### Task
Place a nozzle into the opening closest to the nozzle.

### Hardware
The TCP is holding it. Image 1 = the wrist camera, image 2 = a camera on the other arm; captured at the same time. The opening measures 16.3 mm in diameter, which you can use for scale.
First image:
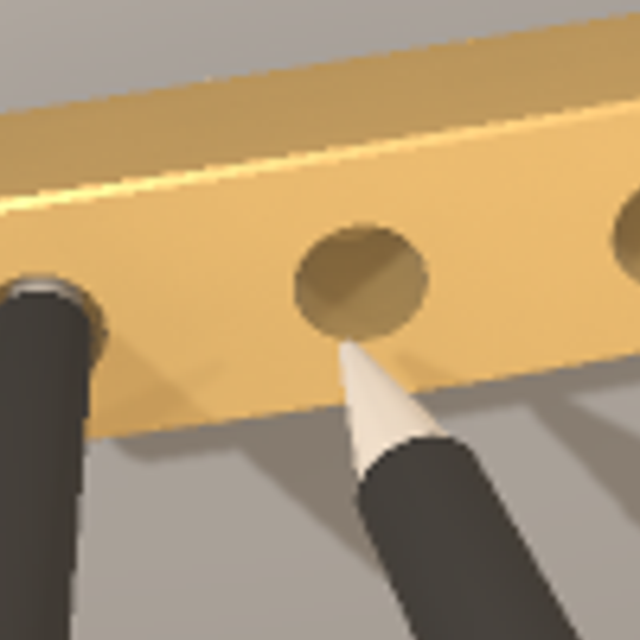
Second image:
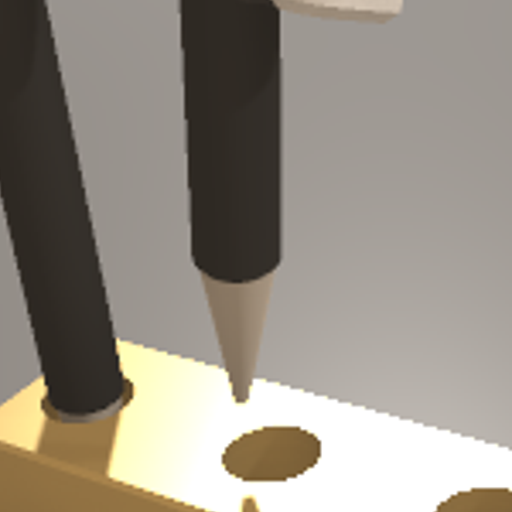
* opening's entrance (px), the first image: x=360, y=284
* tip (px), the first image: x=348, y=348
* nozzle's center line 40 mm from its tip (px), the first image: x=458, y=565
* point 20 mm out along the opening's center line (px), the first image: x=380, y=374
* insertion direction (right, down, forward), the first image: [0.01, -0.37, 0.93]
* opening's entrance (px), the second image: x=272, y=453
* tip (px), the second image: x=241, y=400
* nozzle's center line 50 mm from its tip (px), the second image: x=233, y=117
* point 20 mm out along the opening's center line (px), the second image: x=255, y=345
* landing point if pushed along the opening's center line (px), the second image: x=250, y=456
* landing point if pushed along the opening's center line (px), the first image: x=339, y=302
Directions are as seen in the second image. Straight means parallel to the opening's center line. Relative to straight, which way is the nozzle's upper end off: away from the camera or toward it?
Its upper end is off toward the camera.
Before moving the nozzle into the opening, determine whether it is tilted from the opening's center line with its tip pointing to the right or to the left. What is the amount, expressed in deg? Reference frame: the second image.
left, 6°
